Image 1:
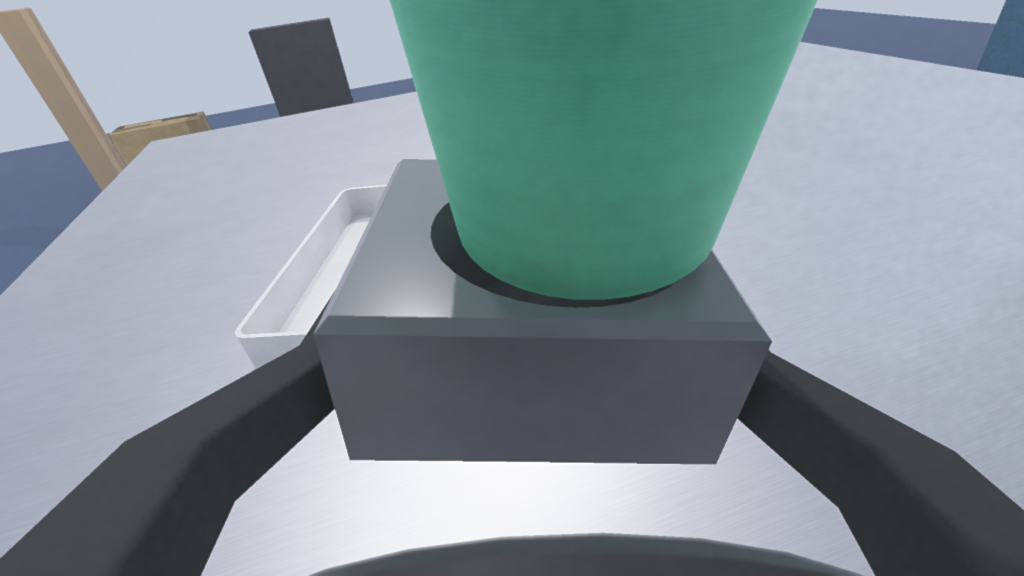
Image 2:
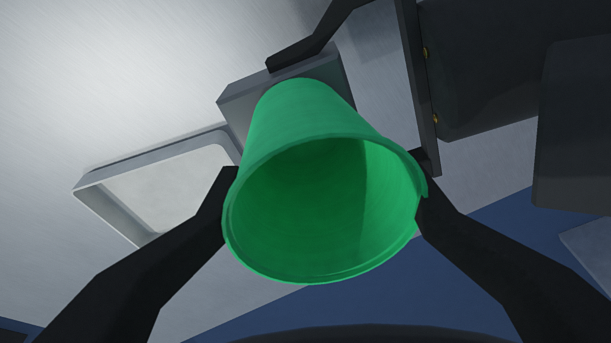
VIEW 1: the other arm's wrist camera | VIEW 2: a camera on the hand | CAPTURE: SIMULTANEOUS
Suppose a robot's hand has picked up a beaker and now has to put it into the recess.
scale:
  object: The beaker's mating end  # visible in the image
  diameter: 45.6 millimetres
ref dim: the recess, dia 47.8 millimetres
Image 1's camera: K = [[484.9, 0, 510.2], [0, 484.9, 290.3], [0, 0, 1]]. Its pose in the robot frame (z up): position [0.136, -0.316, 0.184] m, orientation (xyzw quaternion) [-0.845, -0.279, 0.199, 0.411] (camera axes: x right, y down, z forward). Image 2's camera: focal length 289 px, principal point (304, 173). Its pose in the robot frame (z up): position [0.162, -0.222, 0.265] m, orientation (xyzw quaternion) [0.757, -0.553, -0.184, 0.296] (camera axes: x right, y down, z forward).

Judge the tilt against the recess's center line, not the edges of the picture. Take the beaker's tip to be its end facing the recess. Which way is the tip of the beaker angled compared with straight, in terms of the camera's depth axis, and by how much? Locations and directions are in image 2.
Toward the camera, 2.2°

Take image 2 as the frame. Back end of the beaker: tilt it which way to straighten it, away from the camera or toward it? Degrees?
Toward the camera, 2.2°

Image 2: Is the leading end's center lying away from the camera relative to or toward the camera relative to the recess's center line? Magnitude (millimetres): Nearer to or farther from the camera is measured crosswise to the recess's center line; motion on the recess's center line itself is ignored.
toward, 3.6 mm

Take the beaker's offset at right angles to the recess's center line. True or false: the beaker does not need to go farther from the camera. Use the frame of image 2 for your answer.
False

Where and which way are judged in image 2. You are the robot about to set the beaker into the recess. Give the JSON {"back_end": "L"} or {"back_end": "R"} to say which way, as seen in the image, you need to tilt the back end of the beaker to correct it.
{"back_end": "L"}

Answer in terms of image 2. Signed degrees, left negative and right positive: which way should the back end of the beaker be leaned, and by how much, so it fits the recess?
-7.7°

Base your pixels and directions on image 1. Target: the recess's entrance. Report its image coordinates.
(560, 227)

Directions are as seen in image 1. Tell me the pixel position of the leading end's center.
(583, 212)

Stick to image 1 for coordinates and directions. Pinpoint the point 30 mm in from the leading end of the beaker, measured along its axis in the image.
(591, 30)

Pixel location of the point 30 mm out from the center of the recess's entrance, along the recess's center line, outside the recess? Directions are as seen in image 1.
(577, 49)

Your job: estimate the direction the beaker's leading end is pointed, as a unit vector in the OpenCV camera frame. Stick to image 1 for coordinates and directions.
[0.06, 0.74, 0.67]

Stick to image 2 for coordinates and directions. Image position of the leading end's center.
(299, 124)

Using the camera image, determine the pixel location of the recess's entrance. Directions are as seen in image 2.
(302, 128)

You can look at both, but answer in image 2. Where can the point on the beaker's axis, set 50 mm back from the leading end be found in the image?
(318, 188)

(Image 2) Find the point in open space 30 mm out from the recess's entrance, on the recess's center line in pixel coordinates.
(302, 159)

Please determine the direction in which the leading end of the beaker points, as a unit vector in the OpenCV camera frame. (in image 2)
[-0.14, -0.58, 0.80]

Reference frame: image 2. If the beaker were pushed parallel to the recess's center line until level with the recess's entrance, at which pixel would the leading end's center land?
(300, 121)

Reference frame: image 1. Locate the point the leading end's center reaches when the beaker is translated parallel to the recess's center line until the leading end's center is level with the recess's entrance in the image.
(581, 229)

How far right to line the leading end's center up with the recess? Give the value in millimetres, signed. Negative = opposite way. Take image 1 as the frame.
-3.8

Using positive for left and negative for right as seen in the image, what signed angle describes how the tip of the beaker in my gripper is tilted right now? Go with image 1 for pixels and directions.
-3.9°

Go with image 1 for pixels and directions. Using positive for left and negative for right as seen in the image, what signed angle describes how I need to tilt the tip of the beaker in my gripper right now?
3.9°
